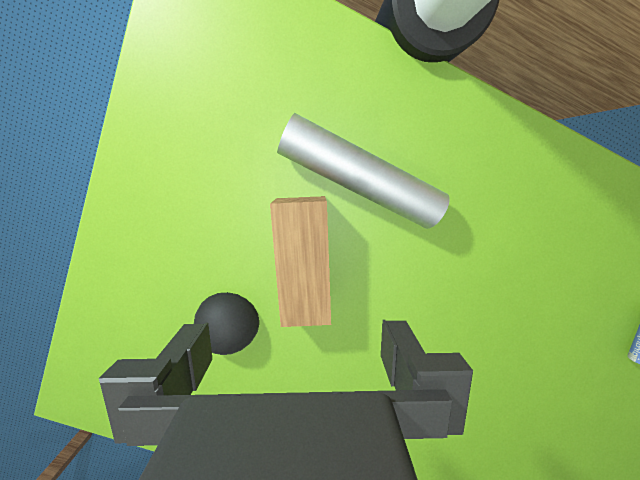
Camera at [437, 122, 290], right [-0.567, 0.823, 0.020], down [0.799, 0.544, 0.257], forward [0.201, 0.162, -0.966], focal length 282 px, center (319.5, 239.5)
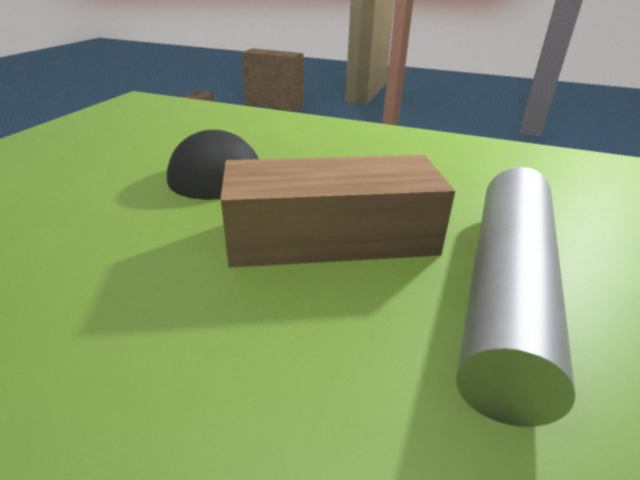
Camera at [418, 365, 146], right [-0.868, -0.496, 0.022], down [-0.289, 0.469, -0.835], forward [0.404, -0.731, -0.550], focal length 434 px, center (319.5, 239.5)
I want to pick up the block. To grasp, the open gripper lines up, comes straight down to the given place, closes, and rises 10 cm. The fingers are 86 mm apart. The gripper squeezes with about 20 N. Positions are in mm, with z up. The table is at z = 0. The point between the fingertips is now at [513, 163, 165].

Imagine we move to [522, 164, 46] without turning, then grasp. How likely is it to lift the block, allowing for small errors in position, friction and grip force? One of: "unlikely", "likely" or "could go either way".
unlikely

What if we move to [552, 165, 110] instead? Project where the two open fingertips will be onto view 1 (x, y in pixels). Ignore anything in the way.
[214, 335] and [333, 333]

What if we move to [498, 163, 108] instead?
[250, 275] and [374, 273]
